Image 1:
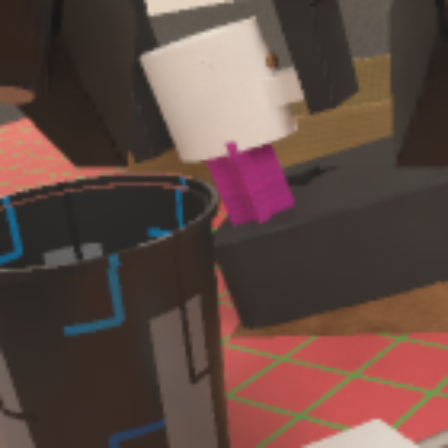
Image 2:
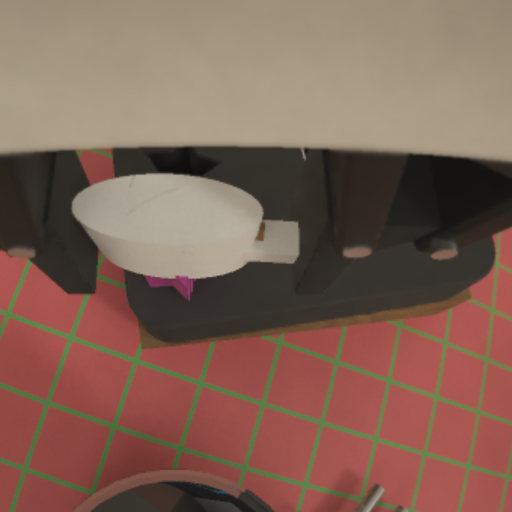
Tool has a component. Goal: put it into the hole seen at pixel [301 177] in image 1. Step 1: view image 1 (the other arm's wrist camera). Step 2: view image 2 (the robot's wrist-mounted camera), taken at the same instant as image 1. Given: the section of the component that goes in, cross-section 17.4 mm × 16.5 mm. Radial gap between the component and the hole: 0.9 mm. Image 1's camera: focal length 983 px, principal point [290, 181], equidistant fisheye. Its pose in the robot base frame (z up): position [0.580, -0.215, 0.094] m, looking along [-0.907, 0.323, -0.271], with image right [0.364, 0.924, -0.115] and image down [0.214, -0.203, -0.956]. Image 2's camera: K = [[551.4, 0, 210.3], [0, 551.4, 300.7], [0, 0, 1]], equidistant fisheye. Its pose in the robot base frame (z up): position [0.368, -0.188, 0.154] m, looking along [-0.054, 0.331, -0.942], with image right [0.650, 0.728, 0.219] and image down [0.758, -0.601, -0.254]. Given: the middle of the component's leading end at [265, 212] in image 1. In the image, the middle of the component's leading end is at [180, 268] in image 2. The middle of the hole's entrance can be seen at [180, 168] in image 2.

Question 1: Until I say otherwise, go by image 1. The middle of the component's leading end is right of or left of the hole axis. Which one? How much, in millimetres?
Left, 12.4 mm

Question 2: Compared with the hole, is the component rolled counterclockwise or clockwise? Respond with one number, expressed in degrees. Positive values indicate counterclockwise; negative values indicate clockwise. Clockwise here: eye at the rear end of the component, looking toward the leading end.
-12

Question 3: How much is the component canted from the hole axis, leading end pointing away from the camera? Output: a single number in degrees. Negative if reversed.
4

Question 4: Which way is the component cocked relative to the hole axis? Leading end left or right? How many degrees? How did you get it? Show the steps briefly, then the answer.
Leading end at [265, 212]
30 mm back along its center line: [222, 105]
If it were straight, that would be at [224, 104]
The difference has a component of 2.1 px left
At about 3.97 px/mm, that's 2.1 / 3.97 = 0.5 mm
Its rear end leans asin(0.5 / 30) = 1° that way, so its leading end points right
Answer: Right, 1°

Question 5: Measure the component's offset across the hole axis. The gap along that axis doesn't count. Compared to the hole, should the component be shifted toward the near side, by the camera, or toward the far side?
Toward the far side, 27.1 mm.

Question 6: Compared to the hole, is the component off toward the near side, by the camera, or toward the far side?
Toward the near side, 27.1 mm.

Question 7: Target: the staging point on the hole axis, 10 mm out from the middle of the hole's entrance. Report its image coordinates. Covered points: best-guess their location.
[289, 145]

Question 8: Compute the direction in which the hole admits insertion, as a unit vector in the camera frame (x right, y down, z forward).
[0.34, 0.92, 0.21]

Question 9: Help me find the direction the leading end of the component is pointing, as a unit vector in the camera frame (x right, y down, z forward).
[0.35, 0.90, 0.27]

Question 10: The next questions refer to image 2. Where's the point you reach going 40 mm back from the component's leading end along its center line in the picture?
[169, 222]

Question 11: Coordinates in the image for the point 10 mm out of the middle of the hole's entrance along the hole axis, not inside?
[178, 151]

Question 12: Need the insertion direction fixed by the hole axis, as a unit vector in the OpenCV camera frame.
[0.01, 0.23, 0.97]

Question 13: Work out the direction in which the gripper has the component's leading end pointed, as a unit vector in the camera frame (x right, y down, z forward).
[0.00, 0.16, 0.99]

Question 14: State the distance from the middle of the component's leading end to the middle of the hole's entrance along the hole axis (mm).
0.7 mm

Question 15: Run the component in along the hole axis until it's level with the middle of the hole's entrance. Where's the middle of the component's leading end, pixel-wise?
[180, 269]

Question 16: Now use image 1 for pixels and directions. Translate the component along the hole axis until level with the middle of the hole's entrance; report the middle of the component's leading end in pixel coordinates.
[266, 214]

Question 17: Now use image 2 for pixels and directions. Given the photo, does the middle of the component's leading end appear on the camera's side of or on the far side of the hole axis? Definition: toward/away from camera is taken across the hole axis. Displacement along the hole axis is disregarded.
Camera's side

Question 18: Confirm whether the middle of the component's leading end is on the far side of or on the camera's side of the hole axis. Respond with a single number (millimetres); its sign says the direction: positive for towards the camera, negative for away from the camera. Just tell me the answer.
29.5
